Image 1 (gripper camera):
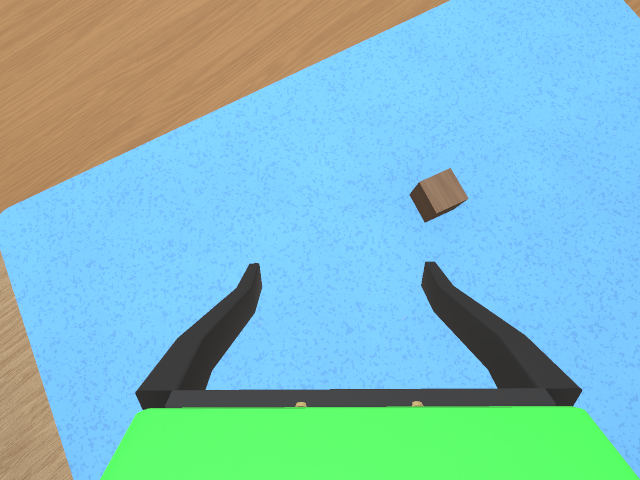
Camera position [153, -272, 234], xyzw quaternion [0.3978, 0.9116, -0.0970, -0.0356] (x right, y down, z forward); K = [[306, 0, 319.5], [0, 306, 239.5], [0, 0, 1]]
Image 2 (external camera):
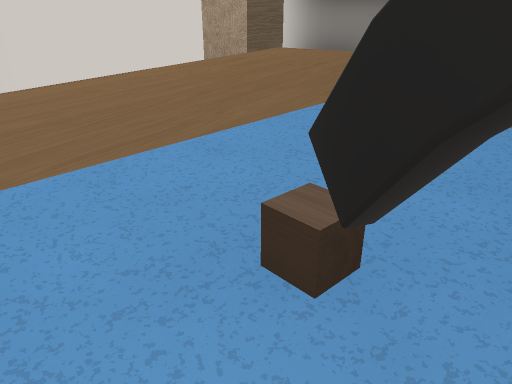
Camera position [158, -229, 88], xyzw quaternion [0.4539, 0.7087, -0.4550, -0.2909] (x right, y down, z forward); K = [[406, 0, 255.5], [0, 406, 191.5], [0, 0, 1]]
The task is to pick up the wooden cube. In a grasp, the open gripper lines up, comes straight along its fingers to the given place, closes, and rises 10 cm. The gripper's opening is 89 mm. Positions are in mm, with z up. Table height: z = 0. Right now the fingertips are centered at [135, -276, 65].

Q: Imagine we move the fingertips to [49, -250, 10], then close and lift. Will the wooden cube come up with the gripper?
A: No.

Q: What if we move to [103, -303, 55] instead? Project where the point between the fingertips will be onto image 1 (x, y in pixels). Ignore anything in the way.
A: [342, 207]

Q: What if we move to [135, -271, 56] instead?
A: [346, 281]

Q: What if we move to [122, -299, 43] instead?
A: [326, 238]

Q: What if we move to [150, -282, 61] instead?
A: [315, 288]
